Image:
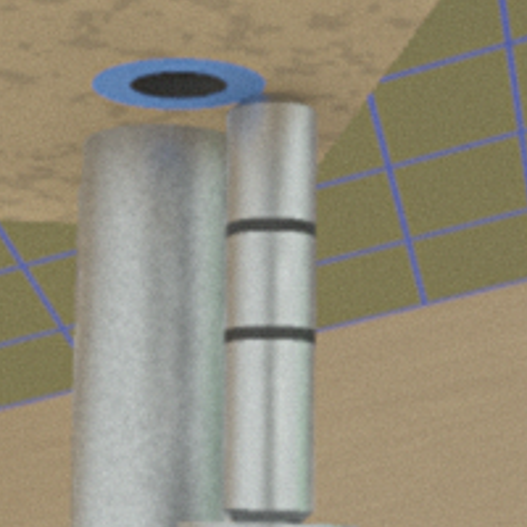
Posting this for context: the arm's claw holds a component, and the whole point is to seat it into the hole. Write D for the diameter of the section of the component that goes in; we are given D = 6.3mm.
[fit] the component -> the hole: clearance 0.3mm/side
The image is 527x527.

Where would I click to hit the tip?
(272, 101)
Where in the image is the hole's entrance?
(178, 84)
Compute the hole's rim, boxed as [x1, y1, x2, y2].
[129, 70, 227, 98]
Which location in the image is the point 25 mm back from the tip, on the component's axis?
(268, 452)
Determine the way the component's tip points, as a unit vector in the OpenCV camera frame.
[0.02, -0.99, 0.10]
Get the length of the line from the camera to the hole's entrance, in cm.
11.1 cm
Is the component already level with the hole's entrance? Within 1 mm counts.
yes
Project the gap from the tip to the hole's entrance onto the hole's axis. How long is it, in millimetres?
0 mm
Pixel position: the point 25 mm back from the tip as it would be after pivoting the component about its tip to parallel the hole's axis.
(267, 452)
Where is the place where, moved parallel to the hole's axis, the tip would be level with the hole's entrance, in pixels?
(272, 96)
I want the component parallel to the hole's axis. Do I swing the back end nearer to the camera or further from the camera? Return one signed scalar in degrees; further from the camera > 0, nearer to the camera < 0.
0
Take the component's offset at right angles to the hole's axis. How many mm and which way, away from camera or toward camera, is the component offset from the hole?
3 mm away from the camera.
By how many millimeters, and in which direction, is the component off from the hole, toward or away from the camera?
3 mm away from the camera
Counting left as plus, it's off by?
-7 mm
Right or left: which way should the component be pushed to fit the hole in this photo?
It should be pushed to the left.
